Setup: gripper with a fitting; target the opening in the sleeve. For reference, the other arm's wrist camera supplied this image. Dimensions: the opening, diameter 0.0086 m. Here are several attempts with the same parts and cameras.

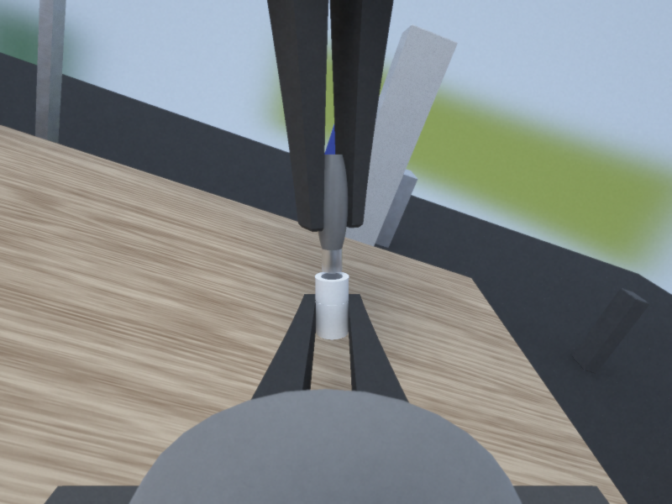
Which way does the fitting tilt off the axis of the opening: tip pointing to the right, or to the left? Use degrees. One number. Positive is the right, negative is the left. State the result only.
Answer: 0

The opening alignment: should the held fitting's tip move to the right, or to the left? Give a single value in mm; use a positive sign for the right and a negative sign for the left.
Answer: 0.0

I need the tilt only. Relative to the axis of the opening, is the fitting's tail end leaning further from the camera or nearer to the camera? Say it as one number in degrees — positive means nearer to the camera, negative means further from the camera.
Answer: 0

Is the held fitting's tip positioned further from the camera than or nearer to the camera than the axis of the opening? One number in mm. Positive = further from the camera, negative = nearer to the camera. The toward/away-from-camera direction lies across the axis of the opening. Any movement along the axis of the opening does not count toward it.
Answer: 0.0

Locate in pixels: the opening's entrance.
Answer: (332, 276)

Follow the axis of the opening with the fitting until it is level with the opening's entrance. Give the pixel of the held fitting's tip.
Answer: (332, 276)

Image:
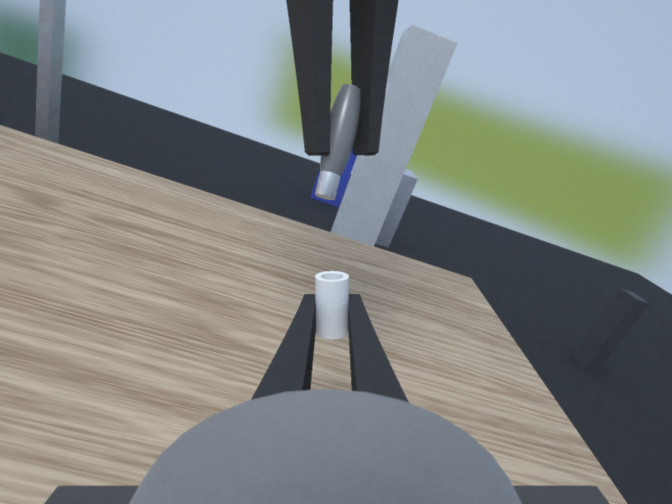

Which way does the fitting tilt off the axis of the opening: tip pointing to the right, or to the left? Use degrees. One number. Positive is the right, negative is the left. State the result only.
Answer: -14

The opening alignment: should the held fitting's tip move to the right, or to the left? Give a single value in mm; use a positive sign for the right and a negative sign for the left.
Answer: 2.7

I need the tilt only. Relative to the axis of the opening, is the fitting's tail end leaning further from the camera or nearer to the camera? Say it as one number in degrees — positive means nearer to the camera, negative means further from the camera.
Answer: -17

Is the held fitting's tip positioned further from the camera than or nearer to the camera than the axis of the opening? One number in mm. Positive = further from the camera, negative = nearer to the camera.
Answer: 6.2

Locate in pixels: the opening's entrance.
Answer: (332, 276)

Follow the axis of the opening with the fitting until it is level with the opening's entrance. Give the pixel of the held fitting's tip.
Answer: (325, 271)

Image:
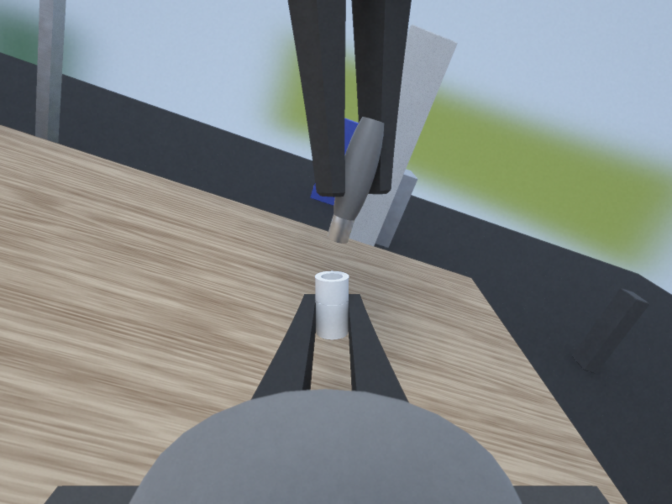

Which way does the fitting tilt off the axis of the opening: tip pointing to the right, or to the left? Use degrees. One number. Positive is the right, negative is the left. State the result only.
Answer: -16

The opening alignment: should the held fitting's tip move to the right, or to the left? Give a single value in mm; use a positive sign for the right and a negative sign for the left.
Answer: -2.1

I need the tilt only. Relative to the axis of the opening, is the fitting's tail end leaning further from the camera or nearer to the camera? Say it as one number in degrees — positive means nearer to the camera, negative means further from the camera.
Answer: 4

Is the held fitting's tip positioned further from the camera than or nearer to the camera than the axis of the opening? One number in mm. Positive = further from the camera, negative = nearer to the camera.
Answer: -3.7

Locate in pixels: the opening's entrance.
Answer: (332, 276)

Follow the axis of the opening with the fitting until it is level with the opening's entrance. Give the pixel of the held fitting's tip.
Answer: (337, 279)

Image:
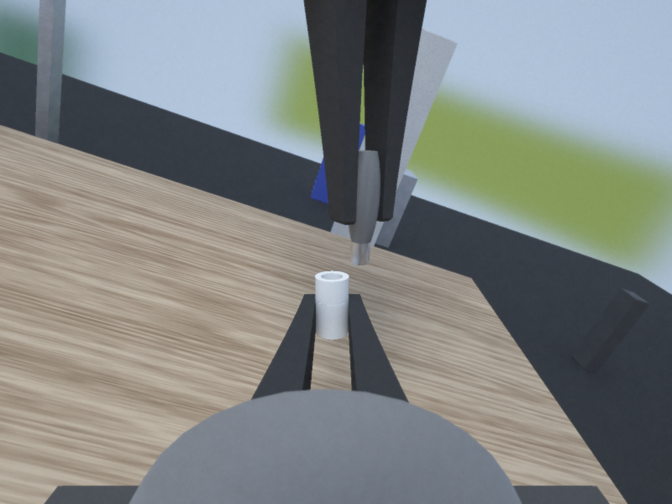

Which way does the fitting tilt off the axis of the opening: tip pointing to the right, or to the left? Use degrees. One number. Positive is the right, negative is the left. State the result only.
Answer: -3

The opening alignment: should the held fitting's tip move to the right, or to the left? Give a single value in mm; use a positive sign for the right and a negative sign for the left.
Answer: -10.8

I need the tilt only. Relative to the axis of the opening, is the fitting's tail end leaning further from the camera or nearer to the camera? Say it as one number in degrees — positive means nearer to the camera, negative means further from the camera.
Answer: 4

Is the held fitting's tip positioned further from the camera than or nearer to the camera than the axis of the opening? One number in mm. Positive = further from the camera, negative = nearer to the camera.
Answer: 7.3

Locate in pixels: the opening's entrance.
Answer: (332, 276)

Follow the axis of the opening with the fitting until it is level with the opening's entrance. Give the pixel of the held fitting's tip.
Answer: (359, 270)

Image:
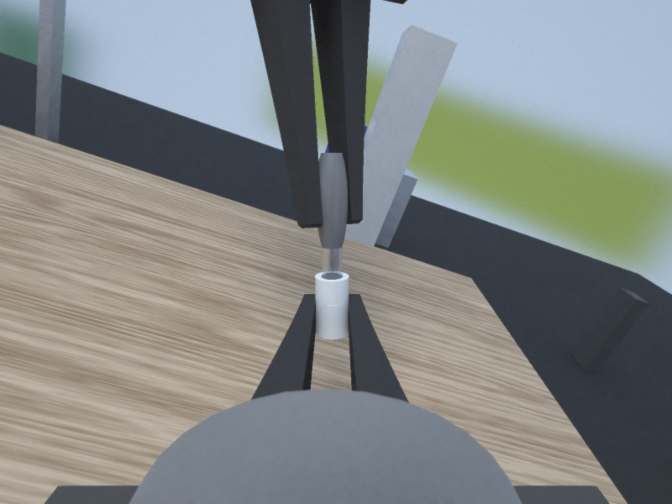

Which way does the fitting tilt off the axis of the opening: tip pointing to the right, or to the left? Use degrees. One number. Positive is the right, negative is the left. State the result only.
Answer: 0

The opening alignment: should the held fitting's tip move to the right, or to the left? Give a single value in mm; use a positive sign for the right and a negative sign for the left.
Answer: -0.1

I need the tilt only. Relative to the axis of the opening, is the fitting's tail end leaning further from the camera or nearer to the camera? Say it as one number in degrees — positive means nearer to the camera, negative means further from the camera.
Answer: 0

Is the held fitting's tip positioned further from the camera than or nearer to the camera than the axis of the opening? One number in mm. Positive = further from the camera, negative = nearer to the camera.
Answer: 0.1

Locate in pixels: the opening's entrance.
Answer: (332, 276)

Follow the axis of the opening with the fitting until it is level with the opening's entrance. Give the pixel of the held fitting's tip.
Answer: (332, 276)

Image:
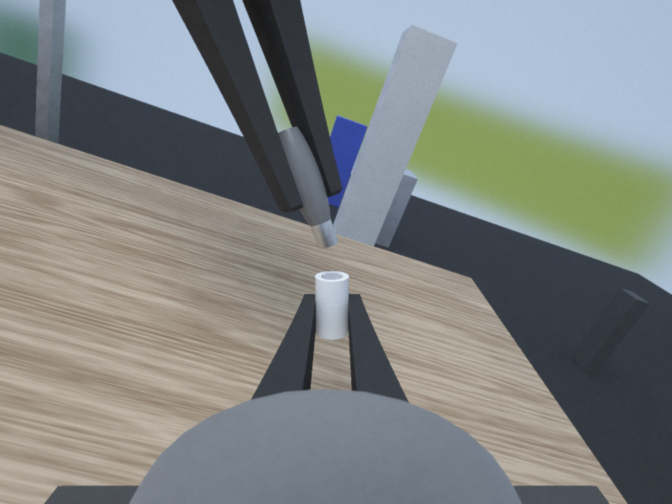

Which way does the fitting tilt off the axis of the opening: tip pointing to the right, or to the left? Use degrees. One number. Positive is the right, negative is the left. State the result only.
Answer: 19

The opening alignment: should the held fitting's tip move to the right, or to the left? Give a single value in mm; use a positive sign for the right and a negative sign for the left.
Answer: 1.3

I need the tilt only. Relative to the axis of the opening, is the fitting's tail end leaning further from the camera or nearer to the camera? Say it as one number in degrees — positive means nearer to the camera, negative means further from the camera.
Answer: -2

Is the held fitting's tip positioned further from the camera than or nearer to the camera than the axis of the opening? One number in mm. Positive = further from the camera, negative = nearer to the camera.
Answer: -2.4

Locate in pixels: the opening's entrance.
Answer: (332, 276)

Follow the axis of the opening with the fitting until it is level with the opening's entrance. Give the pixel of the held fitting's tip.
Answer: (328, 278)

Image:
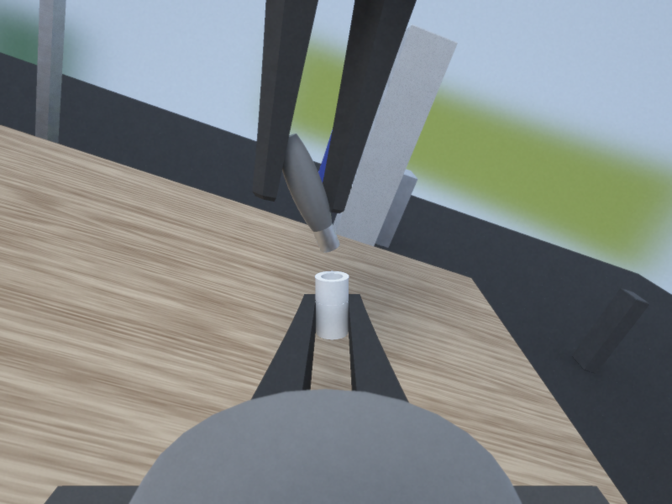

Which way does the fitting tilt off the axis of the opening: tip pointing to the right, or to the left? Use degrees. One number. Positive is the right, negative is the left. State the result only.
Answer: 20

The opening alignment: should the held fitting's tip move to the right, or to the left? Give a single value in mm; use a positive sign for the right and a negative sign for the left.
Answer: 0.6

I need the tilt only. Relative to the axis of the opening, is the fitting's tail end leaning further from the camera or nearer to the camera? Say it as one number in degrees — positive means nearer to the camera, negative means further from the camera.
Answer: 9

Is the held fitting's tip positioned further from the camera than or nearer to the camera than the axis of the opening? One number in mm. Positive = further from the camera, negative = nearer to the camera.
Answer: 1.2

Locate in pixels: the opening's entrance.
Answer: (332, 276)

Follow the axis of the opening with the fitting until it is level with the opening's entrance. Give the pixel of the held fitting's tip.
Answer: (330, 275)

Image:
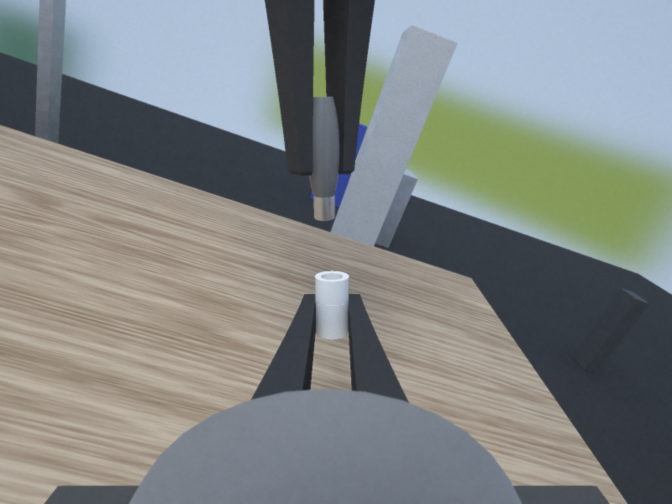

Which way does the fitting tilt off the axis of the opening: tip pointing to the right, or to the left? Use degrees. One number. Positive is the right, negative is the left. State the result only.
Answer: 1

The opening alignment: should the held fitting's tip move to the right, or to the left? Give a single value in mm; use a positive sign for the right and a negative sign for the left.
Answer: 2.8

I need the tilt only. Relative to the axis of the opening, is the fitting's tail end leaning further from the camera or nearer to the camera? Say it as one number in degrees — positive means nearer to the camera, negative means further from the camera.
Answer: 7

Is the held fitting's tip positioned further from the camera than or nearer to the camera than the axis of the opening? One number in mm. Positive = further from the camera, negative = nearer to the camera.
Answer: 5.4

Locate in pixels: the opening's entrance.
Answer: (332, 276)

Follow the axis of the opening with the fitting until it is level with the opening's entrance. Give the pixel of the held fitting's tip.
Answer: (324, 272)
